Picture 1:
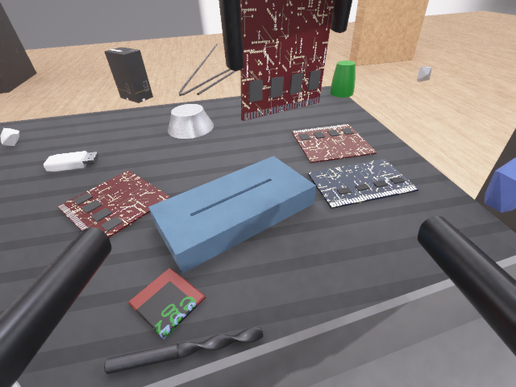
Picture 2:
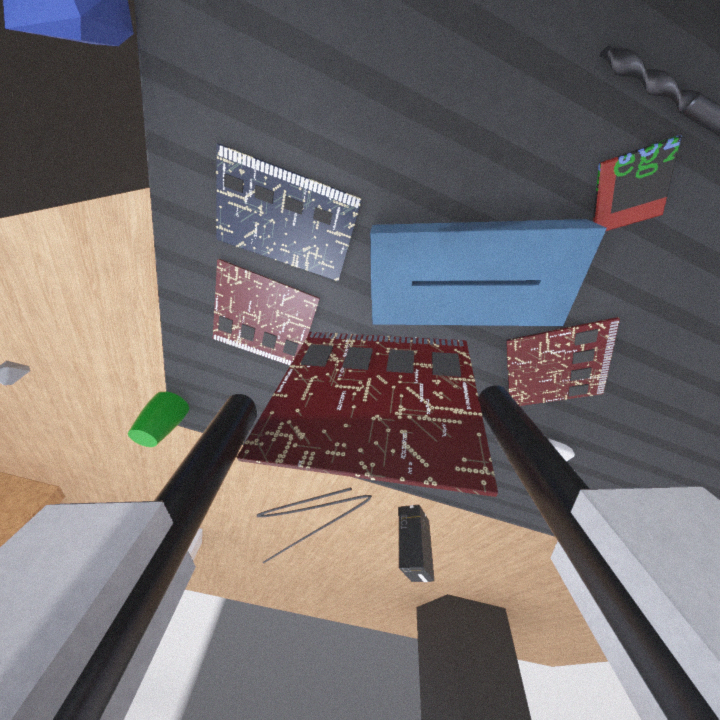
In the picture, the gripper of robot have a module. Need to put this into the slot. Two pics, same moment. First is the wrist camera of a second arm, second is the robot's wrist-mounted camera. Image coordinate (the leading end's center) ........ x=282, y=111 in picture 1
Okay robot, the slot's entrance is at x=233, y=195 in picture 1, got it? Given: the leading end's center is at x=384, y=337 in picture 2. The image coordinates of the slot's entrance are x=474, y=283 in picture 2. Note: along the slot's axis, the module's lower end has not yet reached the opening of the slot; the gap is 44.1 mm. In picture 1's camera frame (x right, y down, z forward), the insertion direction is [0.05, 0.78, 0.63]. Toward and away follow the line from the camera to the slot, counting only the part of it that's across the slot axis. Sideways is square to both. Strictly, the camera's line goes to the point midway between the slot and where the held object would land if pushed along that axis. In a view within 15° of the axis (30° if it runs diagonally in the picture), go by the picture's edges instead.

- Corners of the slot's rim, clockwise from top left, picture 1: x=189, y=213, x=269, y=178, x=271, y=180, x=191, y=216
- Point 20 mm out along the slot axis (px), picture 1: x=229, y=169
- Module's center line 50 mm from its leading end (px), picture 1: x=290, y=12
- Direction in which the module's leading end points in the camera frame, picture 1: [-0.02, 0.80, 0.60]
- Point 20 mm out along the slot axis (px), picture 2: x=484, y=302
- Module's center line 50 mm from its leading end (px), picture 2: x=362, y=452
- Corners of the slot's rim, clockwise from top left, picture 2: x=412, y=281, x=540, y=280, x=539, y=285, x=411, y=286
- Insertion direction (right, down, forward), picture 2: [0.09, -0.61, 0.78]
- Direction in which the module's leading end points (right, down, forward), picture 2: [0.17, -0.61, 0.78]
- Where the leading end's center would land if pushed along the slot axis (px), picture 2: x=387, y=288
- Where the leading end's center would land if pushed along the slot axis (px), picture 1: x=282, y=171

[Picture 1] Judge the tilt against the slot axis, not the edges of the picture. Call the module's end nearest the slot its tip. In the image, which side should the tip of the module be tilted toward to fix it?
Right

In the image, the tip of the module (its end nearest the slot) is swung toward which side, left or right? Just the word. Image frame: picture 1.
left

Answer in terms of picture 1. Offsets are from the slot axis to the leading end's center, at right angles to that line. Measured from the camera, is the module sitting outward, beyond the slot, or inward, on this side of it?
Outward

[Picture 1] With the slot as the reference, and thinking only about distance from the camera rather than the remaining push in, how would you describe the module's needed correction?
Closer to the camera

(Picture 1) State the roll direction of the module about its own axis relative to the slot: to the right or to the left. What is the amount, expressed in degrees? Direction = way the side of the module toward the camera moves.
0 deg

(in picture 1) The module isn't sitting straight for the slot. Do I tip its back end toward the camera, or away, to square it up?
Toward

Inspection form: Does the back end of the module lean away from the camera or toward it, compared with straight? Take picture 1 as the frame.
The back end leans 2° away from the camera.

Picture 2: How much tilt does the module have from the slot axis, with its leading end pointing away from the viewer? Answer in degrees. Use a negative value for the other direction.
2

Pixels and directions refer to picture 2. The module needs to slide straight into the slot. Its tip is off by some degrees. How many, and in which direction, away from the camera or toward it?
2 degrees, away from the camera.
